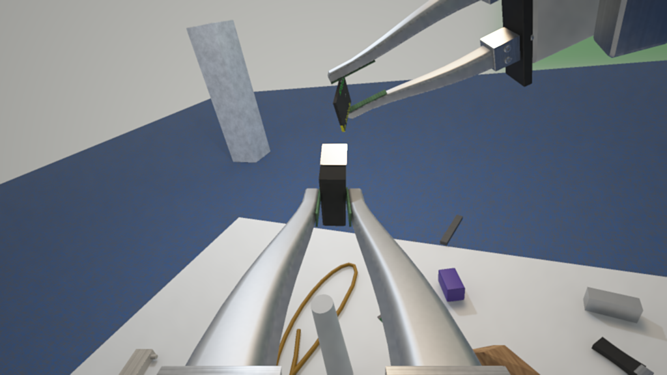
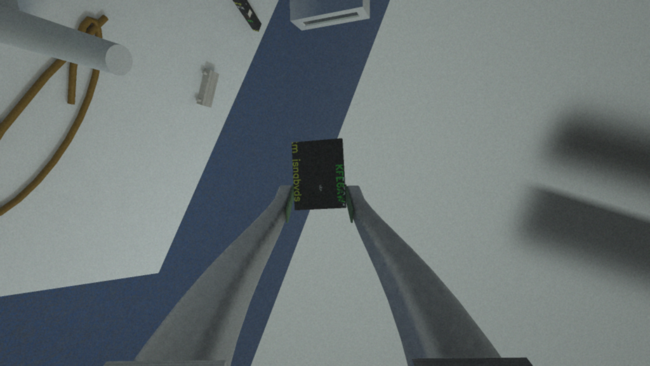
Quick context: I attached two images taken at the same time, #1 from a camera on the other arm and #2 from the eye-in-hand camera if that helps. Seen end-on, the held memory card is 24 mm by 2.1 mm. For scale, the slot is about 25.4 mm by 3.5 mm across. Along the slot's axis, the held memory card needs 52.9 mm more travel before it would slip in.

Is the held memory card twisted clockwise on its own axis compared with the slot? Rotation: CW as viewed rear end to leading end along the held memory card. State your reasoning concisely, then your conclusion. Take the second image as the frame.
Across its leading end, its midline runs from x=292, y=142 to x=342, y=138
Matched to the slot, that would run from x=294, y=143 to x=341, y=137
So it's rolled about 13° clockwise
Answer: yes
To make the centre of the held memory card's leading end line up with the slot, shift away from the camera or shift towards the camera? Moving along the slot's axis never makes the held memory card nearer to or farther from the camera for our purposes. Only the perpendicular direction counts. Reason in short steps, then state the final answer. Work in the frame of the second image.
The second image: leading end at x=316, y=140, slot at x=329, y=19
The first image: leading end at x=339, y=118, slot at x=335, y=169
Let g be the gap along the axis, d the offset away from the second image's camera, and s the offset to the right in the second image
s ≈ -5.9 mm
In the second image it looks 49.5 mm out along the axis: 0.92 g + 0.39 d + 0.01 s = 49.5
In the first image it looks 0.5 mm across the axis (right is positive): -0.9 d - 0.44 s = 0.5
Solving: g = 52.9 mm, d = 2.3 mm
Answer: towards
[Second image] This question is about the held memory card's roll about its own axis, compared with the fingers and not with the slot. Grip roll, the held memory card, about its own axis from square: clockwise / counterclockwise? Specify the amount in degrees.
11° counterclockwise
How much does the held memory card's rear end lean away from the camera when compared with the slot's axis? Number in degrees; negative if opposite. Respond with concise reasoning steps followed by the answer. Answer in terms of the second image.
If it were straight, the held memory card would be seen about 88° from end-on
It's seen about 79° from end-on
Its rear end leans 88 - 79 = 9° towards the camera, so its leading end points away from the camera
Answer: -9
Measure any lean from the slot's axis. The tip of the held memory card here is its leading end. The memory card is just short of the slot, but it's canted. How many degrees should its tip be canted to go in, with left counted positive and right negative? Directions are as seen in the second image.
-3°
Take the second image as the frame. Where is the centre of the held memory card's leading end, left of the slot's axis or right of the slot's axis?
left
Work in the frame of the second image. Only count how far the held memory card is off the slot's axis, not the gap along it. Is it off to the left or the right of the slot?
left
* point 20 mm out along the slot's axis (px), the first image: x=336, y=144
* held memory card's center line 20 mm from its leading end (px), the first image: x=343, y=98
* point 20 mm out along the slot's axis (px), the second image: x=329, y=66
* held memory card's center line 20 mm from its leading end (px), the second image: x=319, y=183
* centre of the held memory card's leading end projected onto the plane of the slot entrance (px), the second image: x=316, y=22
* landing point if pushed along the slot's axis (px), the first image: x=335, y=178
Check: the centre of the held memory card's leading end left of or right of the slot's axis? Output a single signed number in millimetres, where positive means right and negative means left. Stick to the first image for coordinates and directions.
+0.5
